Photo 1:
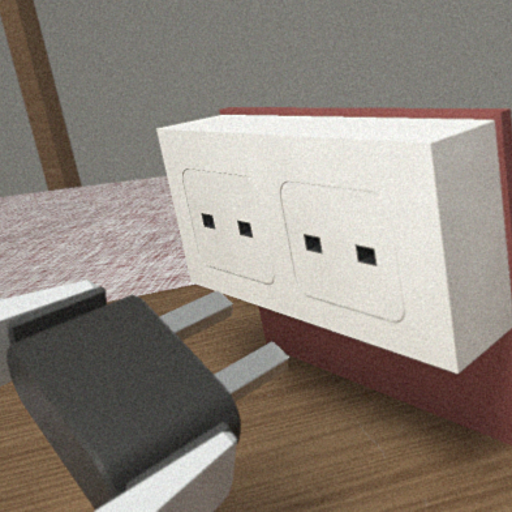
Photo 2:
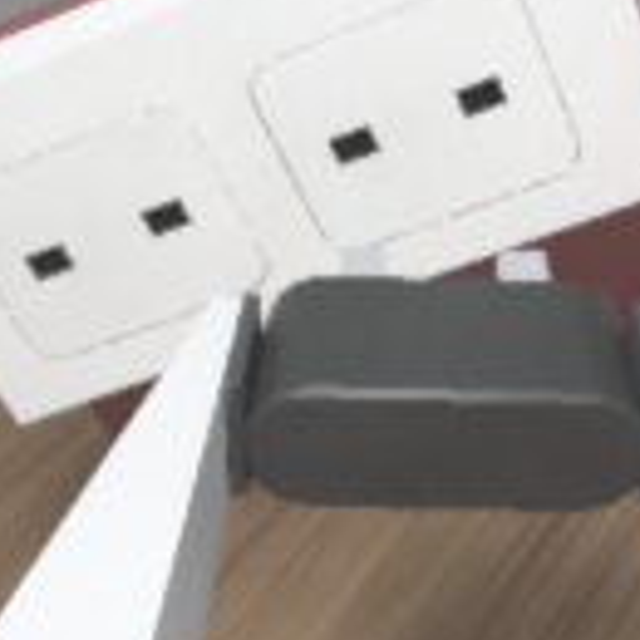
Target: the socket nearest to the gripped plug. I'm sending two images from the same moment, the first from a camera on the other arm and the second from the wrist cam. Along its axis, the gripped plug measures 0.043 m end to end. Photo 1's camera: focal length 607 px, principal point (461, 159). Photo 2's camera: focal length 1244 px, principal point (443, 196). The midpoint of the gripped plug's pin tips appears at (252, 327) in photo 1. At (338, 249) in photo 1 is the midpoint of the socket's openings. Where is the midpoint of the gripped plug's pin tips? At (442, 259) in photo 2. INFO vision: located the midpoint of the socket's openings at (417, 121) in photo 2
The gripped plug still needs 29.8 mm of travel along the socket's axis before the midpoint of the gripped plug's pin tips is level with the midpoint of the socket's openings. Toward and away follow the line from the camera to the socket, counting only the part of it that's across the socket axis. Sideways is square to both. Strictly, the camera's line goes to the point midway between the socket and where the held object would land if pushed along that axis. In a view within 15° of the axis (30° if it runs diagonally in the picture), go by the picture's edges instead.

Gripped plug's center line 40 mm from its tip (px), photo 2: (447, 436)
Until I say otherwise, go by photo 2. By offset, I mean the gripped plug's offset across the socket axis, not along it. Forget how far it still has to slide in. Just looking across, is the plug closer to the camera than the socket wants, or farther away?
farther away
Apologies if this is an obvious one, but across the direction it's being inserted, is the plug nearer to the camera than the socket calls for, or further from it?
further
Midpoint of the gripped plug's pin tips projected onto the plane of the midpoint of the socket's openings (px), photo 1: (343, 279)
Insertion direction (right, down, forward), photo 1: [0.60, -0.25, 0.76]
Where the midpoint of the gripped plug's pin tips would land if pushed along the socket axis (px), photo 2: (439, 167)
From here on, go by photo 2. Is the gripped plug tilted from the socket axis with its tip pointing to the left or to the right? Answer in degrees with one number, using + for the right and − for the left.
0
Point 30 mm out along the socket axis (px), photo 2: (416, 208)
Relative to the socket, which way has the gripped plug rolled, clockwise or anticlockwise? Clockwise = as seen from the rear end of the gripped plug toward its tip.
Clockwise
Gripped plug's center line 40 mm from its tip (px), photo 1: (75, 422)
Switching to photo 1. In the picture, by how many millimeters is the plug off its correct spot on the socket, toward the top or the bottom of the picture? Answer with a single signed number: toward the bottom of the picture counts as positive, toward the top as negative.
+8.1 mm
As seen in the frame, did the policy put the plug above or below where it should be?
Below
